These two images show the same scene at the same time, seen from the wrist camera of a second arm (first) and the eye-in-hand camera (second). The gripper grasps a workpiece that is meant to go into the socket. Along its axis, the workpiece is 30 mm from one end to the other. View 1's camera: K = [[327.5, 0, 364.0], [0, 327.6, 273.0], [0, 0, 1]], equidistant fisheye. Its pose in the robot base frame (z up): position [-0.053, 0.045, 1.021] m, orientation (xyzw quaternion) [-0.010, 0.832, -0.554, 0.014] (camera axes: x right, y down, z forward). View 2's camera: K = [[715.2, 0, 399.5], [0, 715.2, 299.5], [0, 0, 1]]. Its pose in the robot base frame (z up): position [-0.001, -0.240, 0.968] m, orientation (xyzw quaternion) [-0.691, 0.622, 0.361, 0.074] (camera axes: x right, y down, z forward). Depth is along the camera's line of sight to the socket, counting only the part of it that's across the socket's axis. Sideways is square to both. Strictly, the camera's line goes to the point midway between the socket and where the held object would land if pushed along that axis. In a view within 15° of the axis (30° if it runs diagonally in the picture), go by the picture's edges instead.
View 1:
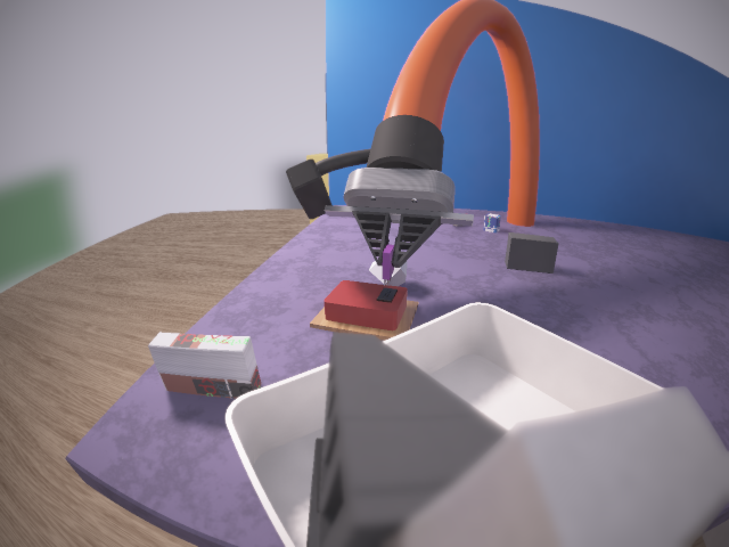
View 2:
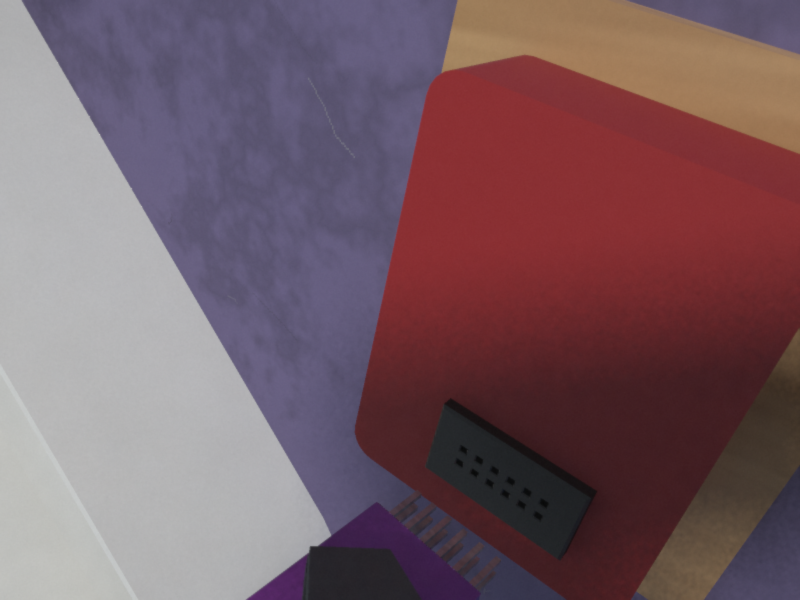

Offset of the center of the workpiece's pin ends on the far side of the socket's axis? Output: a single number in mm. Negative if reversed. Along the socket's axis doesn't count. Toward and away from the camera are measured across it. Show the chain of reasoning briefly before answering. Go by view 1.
View 1: tip at (387, 281), socket at (387, 293)
View 2: tip at (455, 532), socket at (499, 482)
Let g be the gap along the axis, d the offset away from view 1's camera, and s the offset to the right in view 1
s ≈ 0.1 mm
In view 1 it looks 10.1 mm out along the axis: 0.9 g + 0.44 d = 10.1
In view 2 it looks 0.0 mm across the axis (right is positive): 0.88 d + 0.48 s = 0.0
Solving: g = 11.2 mm, d = -0.1 mm
Answer: -0.1
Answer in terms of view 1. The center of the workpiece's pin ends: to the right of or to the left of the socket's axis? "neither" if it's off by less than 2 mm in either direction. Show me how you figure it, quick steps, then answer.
Tip at (387, 281), socket at (387, 293)
Gap along the axis ≈ 11.2 mm
Pushed straight in, it lands at (387, 293)
Its miss has a component of 0.2 px right
Scale that way ≈ 1.18 px/mm
Offset = 0.2 / 1.18 = 0.2 mm
Answer: neither
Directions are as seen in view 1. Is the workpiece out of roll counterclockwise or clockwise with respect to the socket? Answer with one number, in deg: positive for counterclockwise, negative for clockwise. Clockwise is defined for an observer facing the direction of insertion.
1
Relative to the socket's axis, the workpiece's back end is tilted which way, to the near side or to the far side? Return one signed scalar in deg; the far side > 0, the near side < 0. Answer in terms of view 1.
-6
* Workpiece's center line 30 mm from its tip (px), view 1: (388, 248)
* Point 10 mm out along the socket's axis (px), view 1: (387, 282)
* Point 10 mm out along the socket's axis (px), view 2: (460, 525)
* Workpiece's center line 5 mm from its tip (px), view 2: (428, 555)
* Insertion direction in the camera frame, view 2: [0.59, -0.35, 0.73]
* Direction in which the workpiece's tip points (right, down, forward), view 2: [0.67, -0.33, 0.66]
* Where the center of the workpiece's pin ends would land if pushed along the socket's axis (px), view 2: (499, 483)
